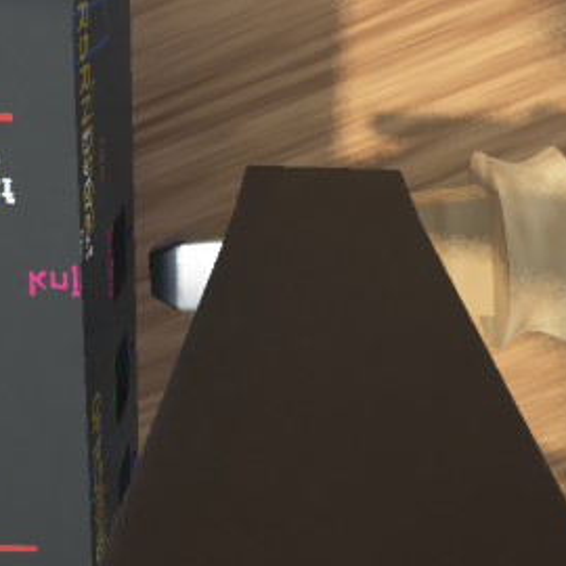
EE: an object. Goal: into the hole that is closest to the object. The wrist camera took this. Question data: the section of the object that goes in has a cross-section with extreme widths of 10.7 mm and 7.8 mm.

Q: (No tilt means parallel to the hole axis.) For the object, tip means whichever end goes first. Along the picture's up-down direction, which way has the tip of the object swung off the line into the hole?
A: Downward
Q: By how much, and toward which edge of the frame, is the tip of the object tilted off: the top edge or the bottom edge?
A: 5° toward the bottom edge
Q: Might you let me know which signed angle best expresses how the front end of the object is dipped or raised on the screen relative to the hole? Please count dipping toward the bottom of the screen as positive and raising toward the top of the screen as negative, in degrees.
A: +5°
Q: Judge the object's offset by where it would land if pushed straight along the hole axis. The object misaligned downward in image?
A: Yes
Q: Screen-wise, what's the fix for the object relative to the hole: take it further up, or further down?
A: Take it further up on the screen.
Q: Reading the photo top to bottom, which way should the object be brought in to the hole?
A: Toward the top
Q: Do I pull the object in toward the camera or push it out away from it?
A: Pull it in toward the camera, 2.8 mm.
